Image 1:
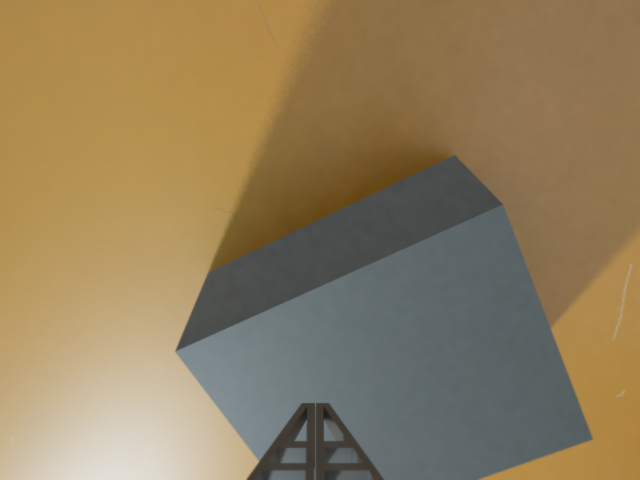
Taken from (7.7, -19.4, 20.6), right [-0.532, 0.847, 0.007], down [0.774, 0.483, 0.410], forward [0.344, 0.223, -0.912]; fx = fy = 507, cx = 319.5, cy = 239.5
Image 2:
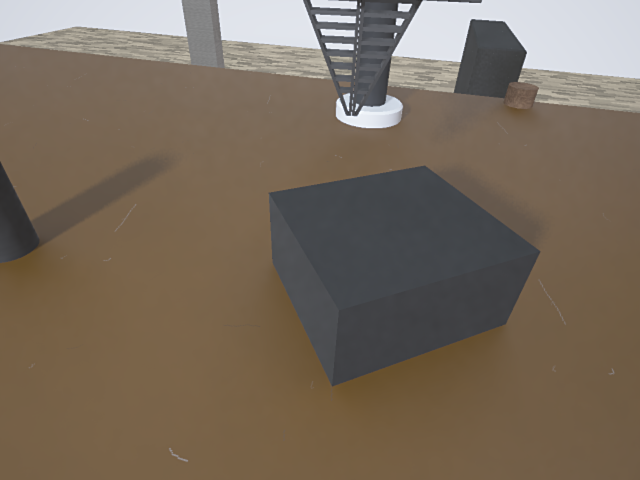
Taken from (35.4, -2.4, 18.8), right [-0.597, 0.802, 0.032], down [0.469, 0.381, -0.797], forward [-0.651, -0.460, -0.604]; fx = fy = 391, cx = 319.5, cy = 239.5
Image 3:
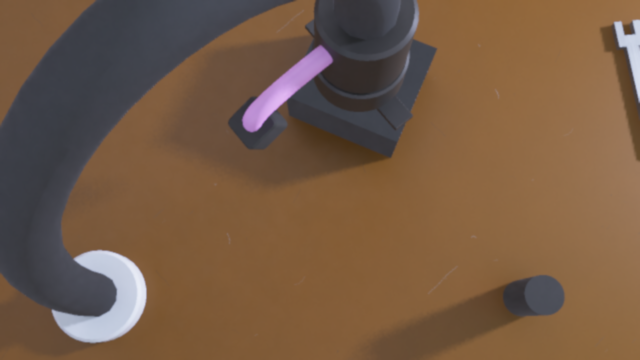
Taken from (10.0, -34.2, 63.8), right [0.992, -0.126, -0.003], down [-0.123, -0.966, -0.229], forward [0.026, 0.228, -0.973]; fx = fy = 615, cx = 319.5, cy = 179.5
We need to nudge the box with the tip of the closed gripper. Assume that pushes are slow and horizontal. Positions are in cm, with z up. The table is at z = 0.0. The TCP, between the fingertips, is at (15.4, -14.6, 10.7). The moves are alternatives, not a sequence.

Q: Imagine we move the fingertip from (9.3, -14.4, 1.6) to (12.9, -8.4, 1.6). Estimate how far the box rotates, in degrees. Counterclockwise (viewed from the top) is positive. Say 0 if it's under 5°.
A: -30

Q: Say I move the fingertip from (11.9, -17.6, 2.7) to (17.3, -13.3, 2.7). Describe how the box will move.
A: It slides, and turns counterclockwise by about 5° (seen from above).

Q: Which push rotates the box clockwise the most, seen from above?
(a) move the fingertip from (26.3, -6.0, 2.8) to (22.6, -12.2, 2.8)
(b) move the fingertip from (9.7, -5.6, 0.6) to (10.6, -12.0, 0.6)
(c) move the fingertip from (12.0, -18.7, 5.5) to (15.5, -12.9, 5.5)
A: (a)
